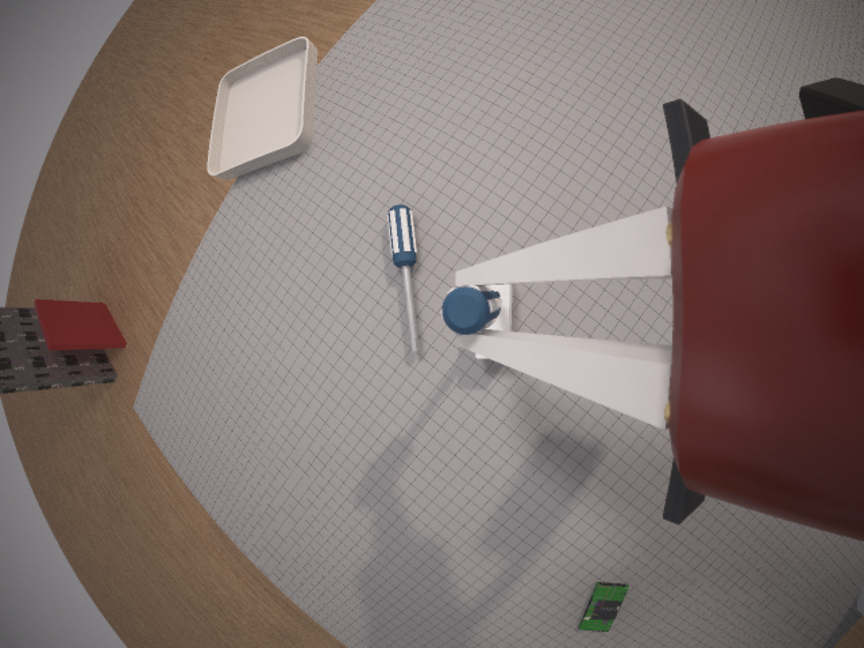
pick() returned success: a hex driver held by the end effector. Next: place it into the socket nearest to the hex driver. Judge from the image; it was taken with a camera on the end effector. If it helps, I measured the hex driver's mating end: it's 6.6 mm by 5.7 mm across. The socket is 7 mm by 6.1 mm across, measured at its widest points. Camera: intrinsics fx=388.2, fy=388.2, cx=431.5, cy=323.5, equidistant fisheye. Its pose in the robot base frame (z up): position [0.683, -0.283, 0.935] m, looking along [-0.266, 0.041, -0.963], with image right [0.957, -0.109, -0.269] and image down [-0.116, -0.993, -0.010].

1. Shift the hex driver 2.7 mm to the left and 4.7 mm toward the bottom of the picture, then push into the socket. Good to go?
Not yet. That move goes the wrong way. Tilt the hex driver's back end 6 degrees toward the top of the picture, pivoting on its tip. Roll it 3 degrees clockwise, as seen from its back end. Shift the hex driver 2.7 mm to the left and 4.7 mm toward the top of the picture. Then guide it straight in.
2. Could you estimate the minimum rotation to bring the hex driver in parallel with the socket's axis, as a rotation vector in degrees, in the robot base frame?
[-5, 1, 0]
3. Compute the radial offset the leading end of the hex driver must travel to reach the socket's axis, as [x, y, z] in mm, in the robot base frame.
[-2.2, 4.9, 0.0]
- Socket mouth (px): (495, 295)
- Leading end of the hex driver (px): (497, 301)
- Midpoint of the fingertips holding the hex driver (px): (468, 308)
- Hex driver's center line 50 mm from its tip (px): (487, 304)
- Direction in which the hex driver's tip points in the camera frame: [0.27, -0.09, 0.96]
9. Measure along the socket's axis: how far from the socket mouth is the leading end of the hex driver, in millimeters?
Unclear when looking along the axis: probably 0 to 16 mm. A look from the side would help.
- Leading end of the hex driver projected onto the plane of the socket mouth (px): (499, 302)
